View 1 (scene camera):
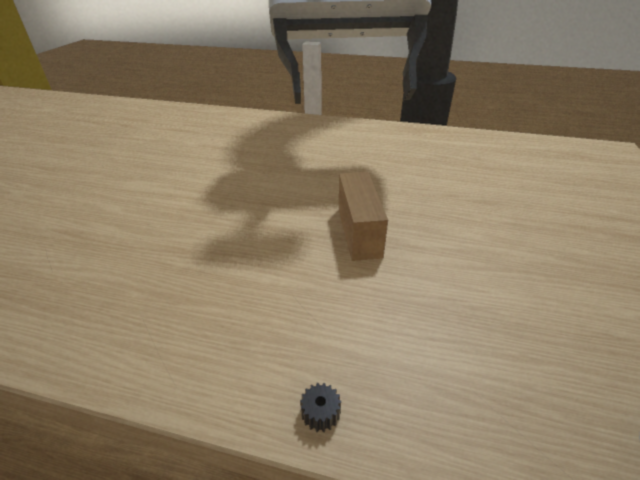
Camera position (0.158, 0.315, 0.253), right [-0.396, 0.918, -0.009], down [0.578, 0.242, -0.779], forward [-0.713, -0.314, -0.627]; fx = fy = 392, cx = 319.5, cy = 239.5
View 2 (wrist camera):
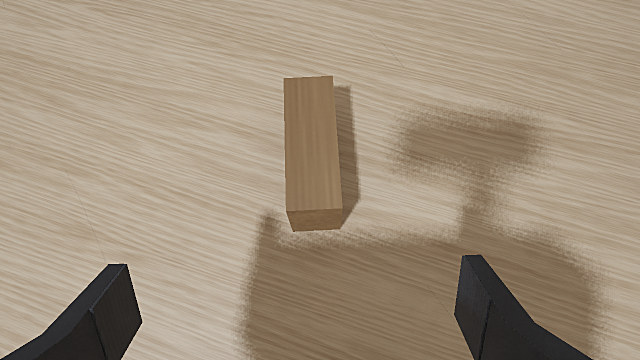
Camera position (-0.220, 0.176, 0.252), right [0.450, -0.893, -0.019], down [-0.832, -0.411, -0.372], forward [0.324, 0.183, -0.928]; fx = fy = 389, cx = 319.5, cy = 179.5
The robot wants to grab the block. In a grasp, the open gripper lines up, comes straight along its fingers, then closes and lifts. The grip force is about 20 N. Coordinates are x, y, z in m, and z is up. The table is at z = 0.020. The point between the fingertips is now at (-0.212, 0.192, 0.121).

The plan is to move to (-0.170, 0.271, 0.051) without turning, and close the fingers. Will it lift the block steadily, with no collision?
No.

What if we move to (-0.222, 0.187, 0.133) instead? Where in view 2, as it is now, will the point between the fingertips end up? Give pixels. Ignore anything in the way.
(289, 326)

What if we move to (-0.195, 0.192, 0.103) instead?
(319, 253)

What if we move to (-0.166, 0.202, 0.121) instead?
(329, 161)

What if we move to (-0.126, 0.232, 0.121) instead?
(307, 54)
